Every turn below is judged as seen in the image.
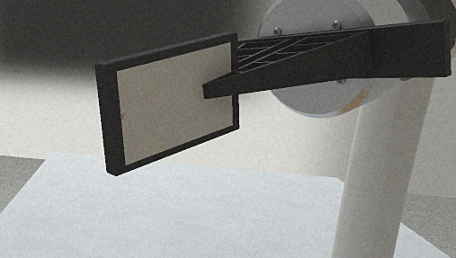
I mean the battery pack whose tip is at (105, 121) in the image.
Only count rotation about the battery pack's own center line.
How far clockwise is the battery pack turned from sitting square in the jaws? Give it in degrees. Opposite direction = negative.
+6.7
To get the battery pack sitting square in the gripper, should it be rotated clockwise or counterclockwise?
counterclockwise
